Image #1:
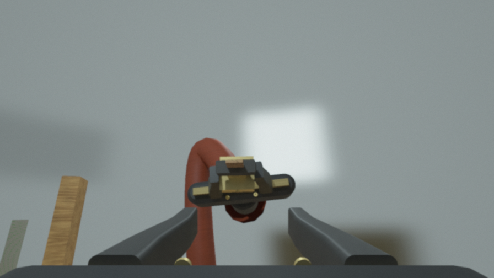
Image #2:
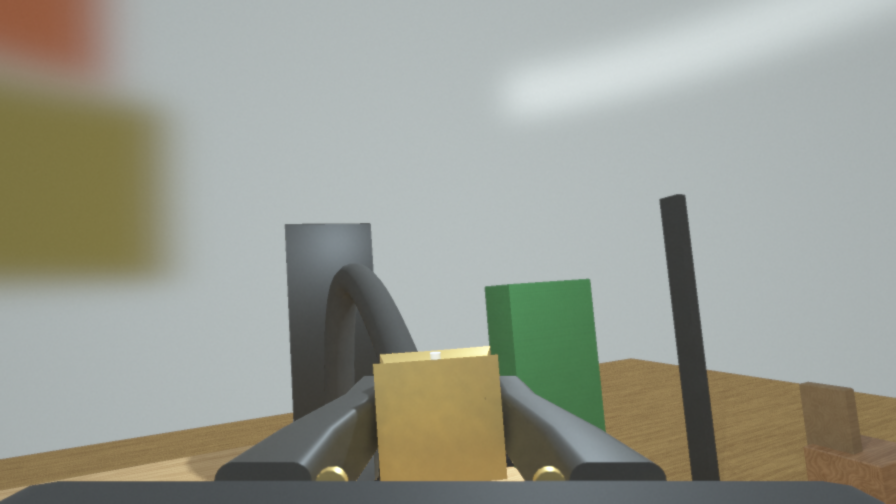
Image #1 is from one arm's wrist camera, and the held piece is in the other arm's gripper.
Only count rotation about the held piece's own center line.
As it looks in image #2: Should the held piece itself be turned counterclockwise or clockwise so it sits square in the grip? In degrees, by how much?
4° clockwise

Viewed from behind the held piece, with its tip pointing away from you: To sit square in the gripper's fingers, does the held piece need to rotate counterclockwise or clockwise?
clockwise

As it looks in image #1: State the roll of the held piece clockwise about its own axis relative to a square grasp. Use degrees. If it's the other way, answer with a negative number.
4

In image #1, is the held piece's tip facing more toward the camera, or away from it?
toward

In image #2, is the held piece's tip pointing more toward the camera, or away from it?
away
